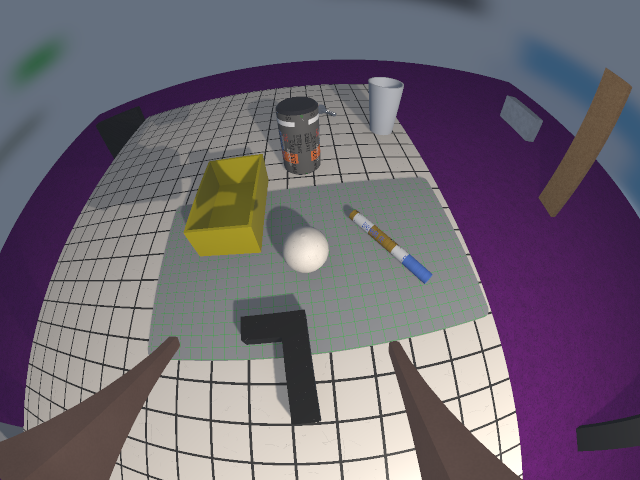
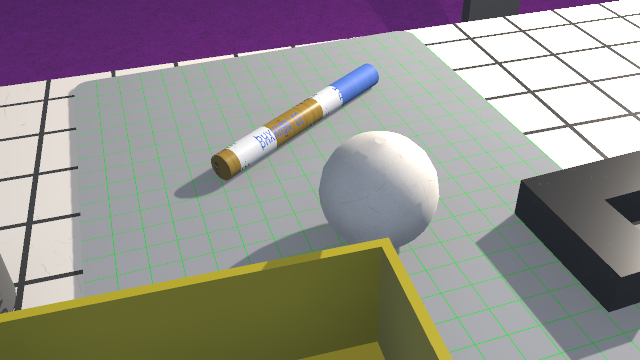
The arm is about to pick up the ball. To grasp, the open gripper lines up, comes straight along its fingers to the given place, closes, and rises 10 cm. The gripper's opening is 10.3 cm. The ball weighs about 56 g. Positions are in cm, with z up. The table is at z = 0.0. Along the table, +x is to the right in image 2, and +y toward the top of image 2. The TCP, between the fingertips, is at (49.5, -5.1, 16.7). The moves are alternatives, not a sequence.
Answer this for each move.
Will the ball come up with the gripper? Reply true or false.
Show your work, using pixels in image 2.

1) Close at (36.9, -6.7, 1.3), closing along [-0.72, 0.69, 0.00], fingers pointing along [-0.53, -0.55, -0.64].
Open fingertips: (335, 157) and (499, 241)
Their height above the table: 1.3 cm
Way in: clear.
The fingers overlap it by 0.8 cm from their tips.
They meet a corner or a slope.
That's too steep for friction to hold.
Answer: false

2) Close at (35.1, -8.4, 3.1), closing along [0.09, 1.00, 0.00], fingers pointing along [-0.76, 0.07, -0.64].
Open fingertips: (376, 263) and (381, 128)
Their height above the table: 3.1 cm
Way in: clear.
The fingers overlap it by 2.6 cm from their tips.
Width at the pads: 5.5 cm
Once gripped, the pads press on it head-on.
Weight: about 56 g
Center of mass: (378, 190)
The pads can hold that.
Answer: true
